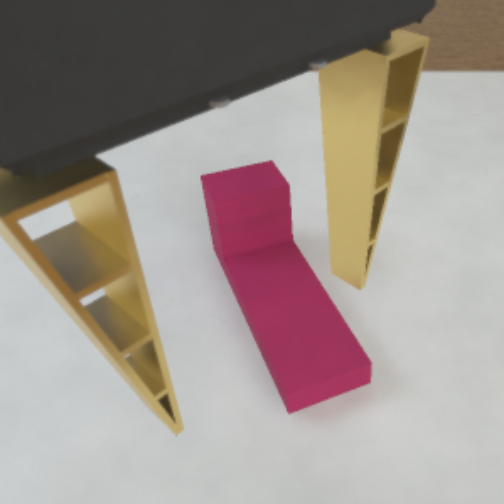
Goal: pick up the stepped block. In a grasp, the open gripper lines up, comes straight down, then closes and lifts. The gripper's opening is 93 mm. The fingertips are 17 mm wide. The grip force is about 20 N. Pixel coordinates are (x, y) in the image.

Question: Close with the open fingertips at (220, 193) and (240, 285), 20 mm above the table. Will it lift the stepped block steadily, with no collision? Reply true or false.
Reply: true
